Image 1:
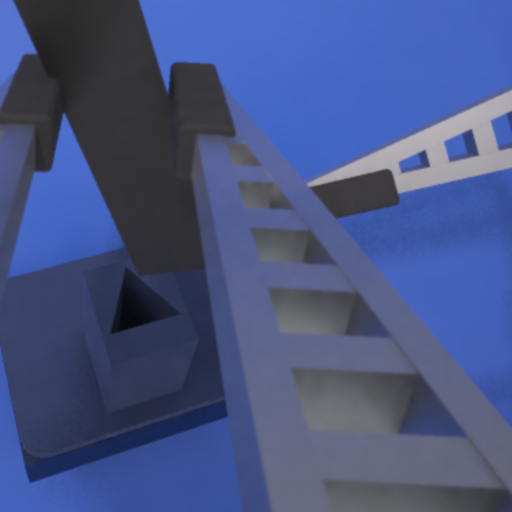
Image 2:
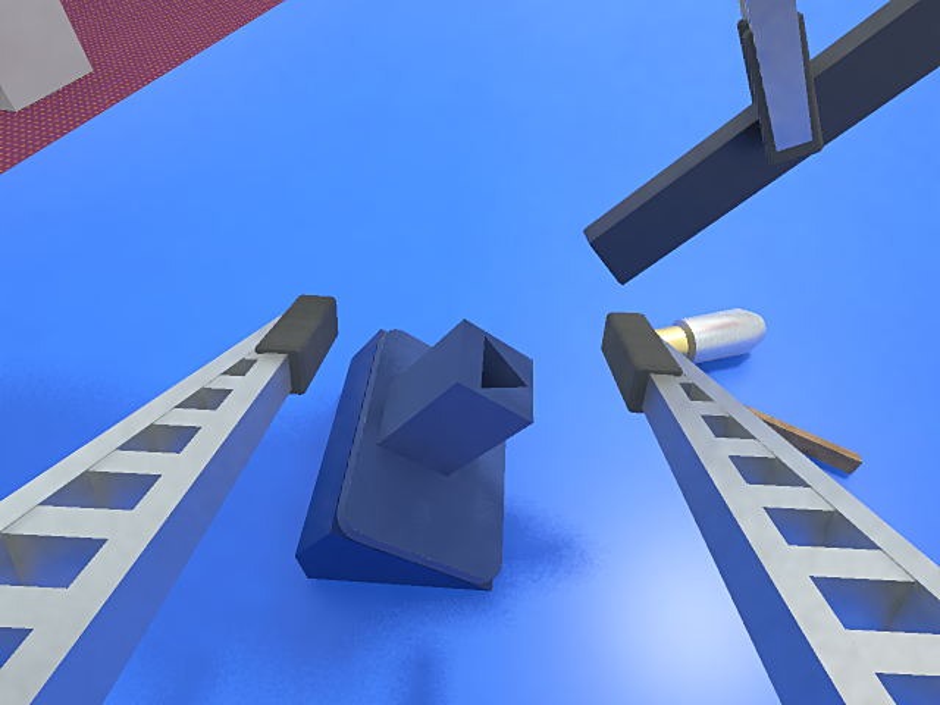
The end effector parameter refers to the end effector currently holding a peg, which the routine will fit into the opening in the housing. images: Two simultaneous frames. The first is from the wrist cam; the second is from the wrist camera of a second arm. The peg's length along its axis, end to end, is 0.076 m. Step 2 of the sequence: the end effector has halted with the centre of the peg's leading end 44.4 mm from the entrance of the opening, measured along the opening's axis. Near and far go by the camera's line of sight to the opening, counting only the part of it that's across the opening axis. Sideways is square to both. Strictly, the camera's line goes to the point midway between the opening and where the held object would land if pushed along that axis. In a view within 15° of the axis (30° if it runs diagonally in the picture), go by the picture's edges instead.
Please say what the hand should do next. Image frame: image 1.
Tilt the peg's tail end 19.6° right and 4.4° to the near side, pivoting on its tip. Twist it 19.6° counterclockwise, as seen from its tail end. Shift the peg 6.5 mm left and 7.8 mm to the far side. Then push it straight in.
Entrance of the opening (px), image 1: [139, 304]
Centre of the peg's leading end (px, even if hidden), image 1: [179, 252]
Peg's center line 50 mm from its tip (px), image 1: [103, 48]
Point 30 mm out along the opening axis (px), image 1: [147, 246]
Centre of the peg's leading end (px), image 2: [597, 253]
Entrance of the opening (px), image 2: [498, 369]
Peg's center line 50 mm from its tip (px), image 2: [827, 87]
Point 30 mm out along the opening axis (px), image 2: [580, 308]
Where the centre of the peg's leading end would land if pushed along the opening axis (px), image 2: [468, 358]
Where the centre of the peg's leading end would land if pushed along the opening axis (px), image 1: [158, 339]
